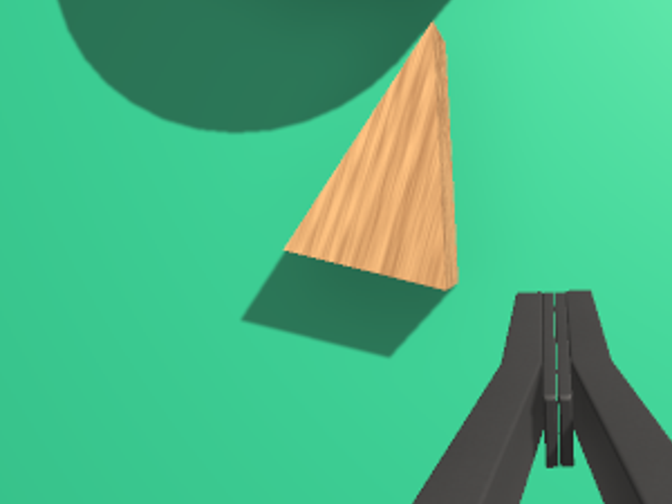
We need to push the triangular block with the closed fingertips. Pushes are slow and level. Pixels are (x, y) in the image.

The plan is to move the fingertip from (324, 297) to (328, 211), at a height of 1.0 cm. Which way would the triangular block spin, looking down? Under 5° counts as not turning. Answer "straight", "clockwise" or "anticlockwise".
clockwise
